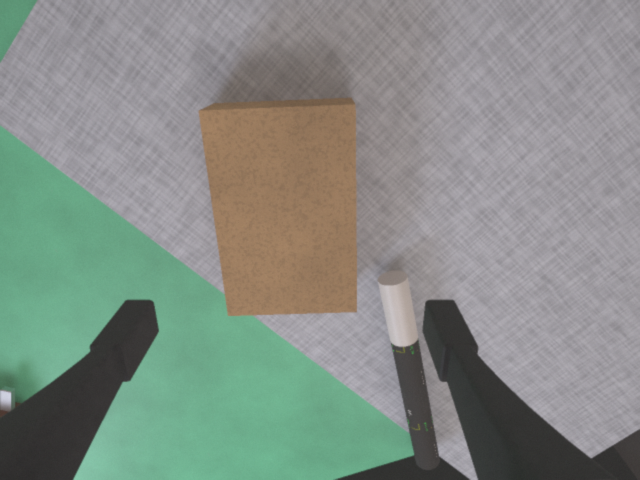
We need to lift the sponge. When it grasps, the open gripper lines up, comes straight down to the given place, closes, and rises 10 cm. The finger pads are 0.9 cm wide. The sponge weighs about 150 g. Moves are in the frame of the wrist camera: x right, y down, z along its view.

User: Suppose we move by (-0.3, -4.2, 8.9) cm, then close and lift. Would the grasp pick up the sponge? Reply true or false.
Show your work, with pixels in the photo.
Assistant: Open fingertips: (216, 200) and (374, 200)
Their height above the table: 1.1 cm
Way in: clear.
The fingers overlap it by 1.8 cm from their tips.
Width at the pads: 6.5 cm
Once gripped, the pads press on it head-on.
Weight: about 150 g
Center of mass: (287, 210), 0.4 cm horizontally from the middle of where it's gripped
The pads can hold that.
Answer: true

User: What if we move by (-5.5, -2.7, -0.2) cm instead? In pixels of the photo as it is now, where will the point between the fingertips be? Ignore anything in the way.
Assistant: (99, 224)

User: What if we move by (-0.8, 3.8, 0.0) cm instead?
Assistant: (263, 443)
